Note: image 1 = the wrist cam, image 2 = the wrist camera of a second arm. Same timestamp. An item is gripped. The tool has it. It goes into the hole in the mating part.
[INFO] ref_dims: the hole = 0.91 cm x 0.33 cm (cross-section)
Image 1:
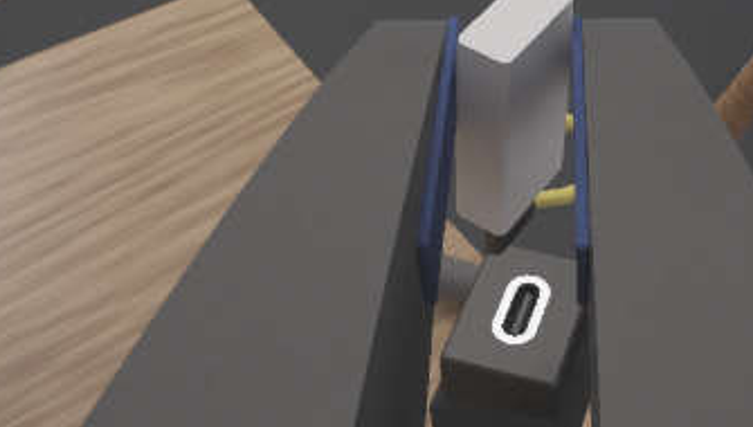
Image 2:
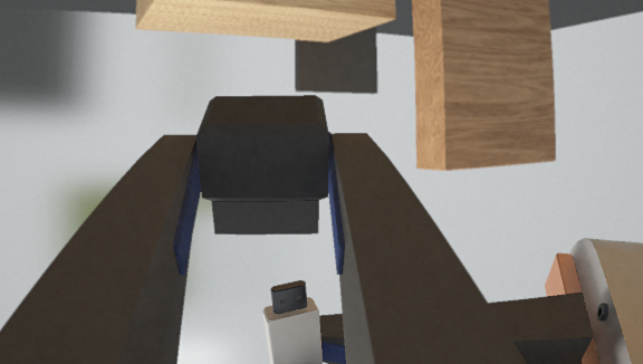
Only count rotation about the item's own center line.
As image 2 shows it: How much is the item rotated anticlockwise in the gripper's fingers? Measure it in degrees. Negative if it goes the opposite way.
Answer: 31
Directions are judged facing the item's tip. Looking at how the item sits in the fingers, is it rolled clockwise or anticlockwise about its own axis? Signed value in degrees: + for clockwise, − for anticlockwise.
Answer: -31
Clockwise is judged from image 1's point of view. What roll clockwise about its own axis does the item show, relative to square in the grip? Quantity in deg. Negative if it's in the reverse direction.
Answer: 31
